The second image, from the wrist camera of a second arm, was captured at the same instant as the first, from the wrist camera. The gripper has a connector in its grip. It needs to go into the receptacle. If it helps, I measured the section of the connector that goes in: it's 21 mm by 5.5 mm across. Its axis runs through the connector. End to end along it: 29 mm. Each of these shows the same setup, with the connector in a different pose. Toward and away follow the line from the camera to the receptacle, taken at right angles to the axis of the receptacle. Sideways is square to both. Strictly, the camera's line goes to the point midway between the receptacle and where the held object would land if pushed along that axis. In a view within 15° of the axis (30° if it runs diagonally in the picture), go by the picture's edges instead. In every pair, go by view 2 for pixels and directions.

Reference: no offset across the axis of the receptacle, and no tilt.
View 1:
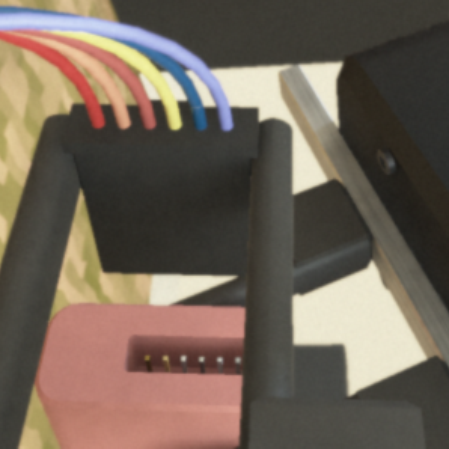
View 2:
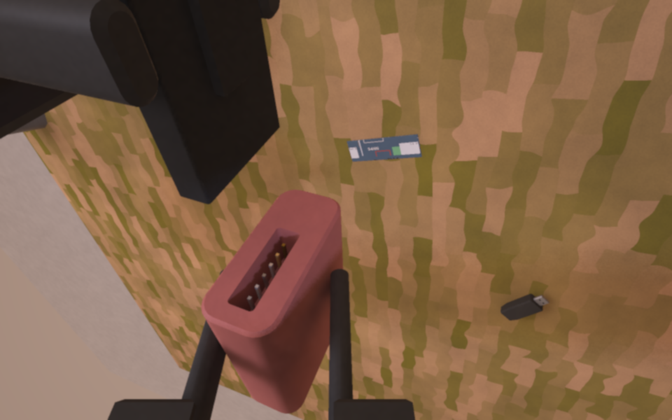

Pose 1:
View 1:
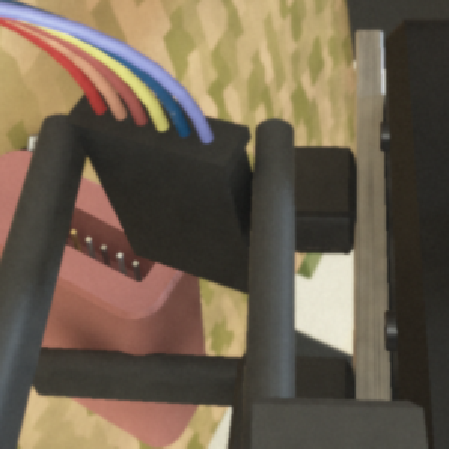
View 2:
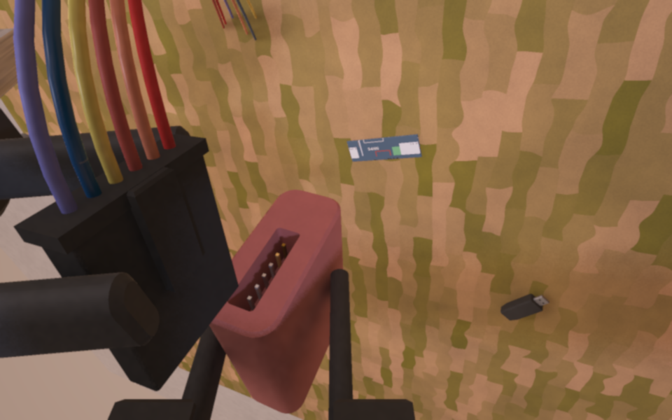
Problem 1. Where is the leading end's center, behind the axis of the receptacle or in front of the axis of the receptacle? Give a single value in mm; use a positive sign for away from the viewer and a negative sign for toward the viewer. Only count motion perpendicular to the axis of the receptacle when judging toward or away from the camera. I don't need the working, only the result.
-12.6
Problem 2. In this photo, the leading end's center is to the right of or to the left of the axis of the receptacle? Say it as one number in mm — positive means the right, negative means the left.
-16.5
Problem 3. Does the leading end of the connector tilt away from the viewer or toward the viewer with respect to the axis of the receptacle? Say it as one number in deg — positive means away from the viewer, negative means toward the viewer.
-9
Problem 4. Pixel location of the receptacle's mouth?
(266, 265)
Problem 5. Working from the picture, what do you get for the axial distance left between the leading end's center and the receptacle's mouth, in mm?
9.8 mm

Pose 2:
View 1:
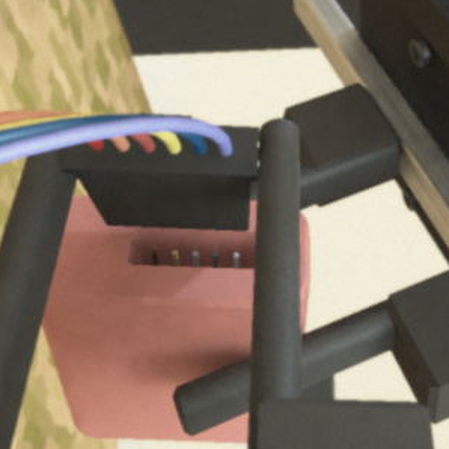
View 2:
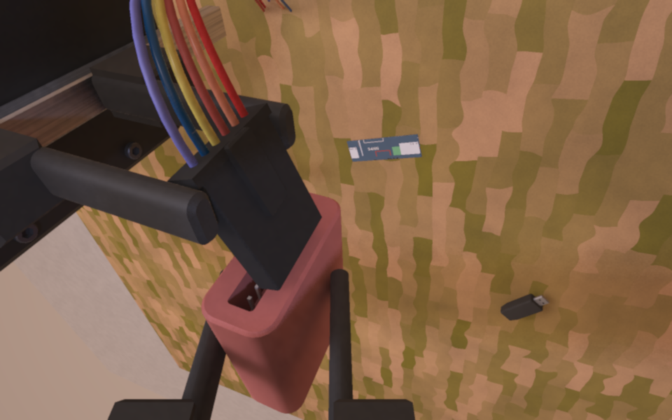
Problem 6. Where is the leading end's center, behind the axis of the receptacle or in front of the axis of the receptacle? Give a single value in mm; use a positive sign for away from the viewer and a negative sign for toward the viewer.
0.3
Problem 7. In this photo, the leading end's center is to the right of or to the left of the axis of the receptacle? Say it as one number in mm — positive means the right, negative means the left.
6.3
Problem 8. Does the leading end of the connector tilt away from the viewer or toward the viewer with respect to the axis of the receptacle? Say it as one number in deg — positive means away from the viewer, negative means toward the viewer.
-12
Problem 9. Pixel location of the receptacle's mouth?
(266, 265)
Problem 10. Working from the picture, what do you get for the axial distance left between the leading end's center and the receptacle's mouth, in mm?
2.3 mm

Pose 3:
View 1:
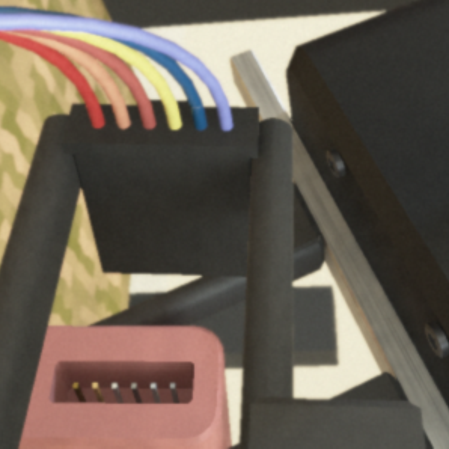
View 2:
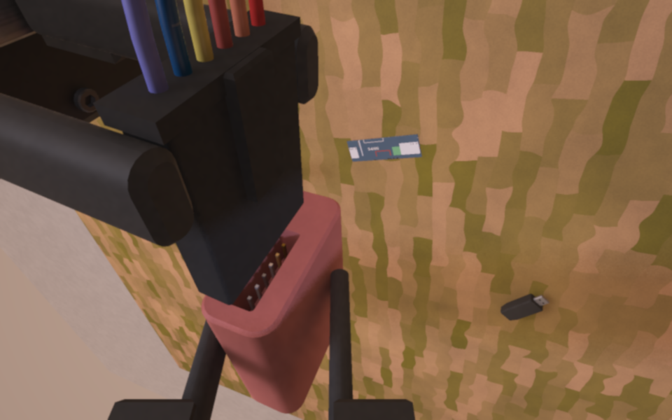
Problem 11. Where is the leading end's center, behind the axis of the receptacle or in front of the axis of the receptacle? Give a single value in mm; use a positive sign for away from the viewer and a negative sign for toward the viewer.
-12.9
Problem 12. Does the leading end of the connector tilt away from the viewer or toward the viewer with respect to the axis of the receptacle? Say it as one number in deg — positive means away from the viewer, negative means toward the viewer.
3
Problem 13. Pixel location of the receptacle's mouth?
(266, 265)
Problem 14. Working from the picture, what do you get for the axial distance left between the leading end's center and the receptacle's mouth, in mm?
22.7 mm

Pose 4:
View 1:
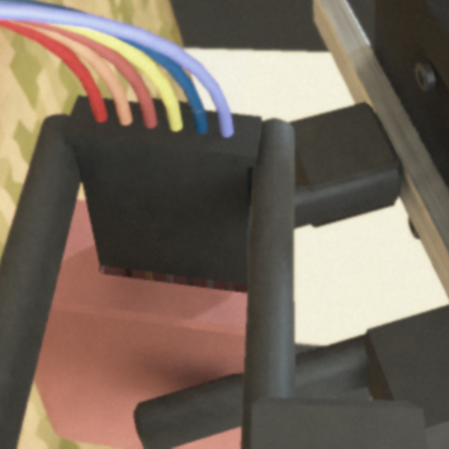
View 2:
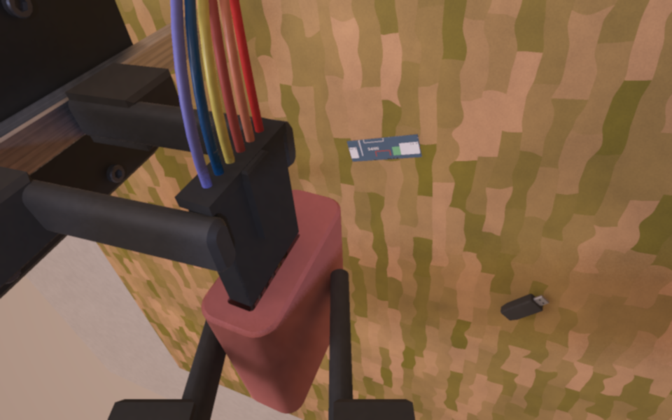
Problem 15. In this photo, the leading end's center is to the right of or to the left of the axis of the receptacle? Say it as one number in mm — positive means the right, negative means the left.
0.3
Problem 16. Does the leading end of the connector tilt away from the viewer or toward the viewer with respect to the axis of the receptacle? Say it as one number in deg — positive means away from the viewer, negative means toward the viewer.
0
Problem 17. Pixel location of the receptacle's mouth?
(266, 265)
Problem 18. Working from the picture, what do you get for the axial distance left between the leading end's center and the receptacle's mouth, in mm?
1.0 mm

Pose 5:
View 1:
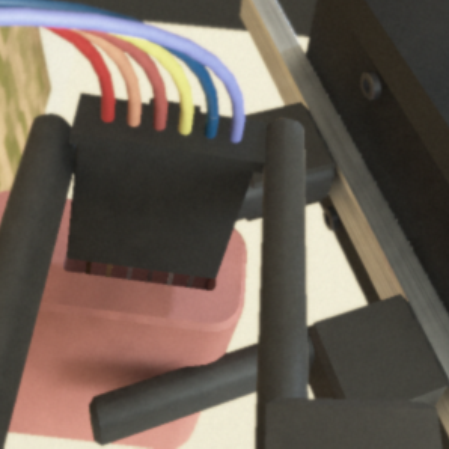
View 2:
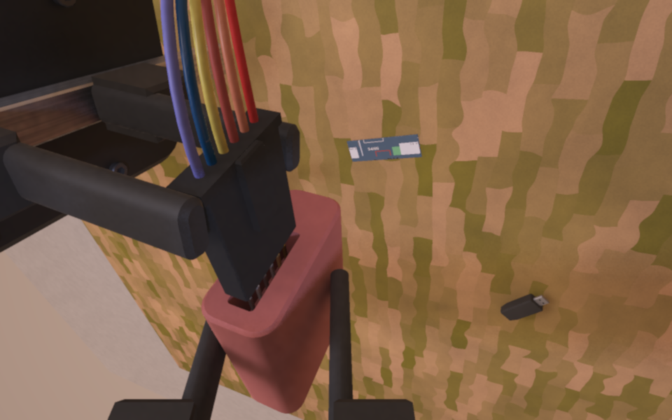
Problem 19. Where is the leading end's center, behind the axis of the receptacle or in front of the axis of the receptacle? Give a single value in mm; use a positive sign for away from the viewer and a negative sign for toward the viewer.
0.1
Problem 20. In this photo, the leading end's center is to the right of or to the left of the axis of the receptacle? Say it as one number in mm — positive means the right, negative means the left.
-0.1
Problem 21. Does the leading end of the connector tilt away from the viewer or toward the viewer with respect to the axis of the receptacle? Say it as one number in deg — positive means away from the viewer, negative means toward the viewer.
0
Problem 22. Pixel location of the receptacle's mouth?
(266, 265)
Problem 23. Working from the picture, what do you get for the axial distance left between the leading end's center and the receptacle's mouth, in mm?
2.9 mm
